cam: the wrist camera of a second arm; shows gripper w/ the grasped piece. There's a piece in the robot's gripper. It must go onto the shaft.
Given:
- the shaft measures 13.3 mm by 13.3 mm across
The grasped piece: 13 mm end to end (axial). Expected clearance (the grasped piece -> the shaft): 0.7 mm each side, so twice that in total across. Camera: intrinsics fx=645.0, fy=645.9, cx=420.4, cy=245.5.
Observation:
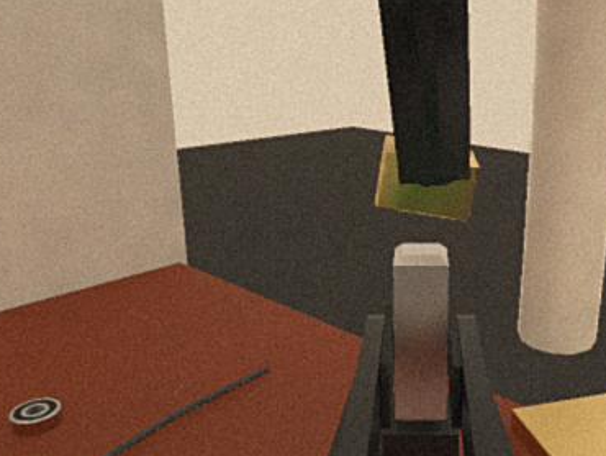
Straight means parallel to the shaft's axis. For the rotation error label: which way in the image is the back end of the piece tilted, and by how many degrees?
Right, 10°
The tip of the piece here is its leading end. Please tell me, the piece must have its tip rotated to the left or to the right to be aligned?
To the right.
